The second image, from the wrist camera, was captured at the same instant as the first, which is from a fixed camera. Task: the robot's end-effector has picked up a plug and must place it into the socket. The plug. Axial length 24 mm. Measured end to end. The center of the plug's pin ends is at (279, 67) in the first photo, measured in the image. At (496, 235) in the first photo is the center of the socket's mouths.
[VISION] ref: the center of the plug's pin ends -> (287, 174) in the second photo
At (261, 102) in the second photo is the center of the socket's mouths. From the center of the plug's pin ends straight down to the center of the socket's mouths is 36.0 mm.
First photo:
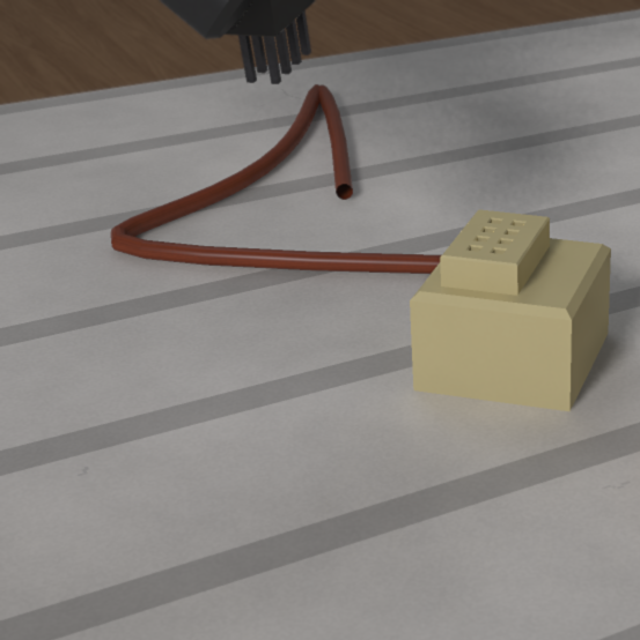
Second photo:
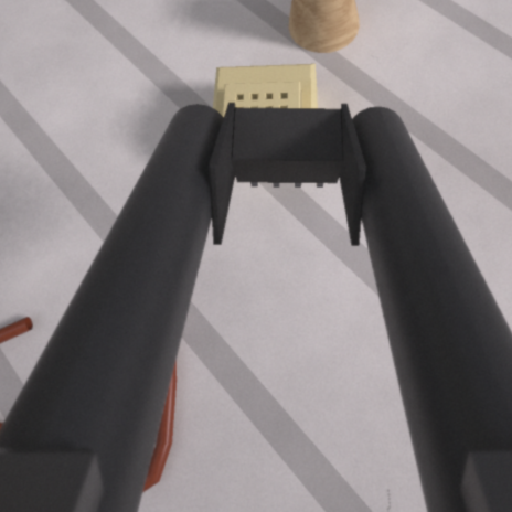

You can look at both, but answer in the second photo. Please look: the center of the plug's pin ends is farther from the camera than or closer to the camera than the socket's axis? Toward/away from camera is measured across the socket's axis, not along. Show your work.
The second photo: lower end at (287, 174), socket at (261, 102)
The first photo: lower end at (279, 67), socket at (496, 235)
Let g be the gap along the axis, d the offset away from the second photo's camera, and s the offset to the right in the second photo
s ≈ 1.9 mm
In the second photo it looks -18.0 mm out along the axis: 0.51 g + 0.86 d - 0.01 s = -18.0
In the first photo it looks 32.8 mm out along the axis: 0.92 g - 0.01 d - 0.39 s = 32.8
Solving: g = 36.0 mm, d = -42.3 mm
Final answer: Closer

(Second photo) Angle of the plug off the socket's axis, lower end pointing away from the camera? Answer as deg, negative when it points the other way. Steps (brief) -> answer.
If it were straight, the plug would be seen about 22° from end-on
It's seen about 19° from end-on
Its back end leans 22 - 19 = 3° closer to the camera, so its lower end points farther from the camera
Final answer: 3

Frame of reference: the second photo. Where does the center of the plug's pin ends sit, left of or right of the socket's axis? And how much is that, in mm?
Right, 1.9 mm

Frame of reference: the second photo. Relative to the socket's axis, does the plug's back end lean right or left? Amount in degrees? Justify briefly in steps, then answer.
Lower end at (287, 174)
20 mm back along its center line: (287, 141)
If it were straight, that would be at (278, 138)
The difference has a component of 8.0 px right
At about 4.97 px/mm, that's 8.0 / 4.97 = 1.6 mm
Its back end leans asin(1.6 / 20) = 5° that way, so its lower end points left
Final answer: Right, 5°

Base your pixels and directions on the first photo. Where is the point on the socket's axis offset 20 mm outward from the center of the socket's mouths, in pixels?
(495, 144)

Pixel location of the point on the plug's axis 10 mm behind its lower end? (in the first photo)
(271, 17)

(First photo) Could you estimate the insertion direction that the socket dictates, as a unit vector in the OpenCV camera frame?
[-0.01, 0.86, 0.50]

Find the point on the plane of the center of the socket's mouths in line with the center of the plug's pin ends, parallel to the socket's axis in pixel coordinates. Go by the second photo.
(298, 217)

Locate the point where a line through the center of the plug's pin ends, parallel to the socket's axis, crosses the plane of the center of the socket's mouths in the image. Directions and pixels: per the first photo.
(294, 237)
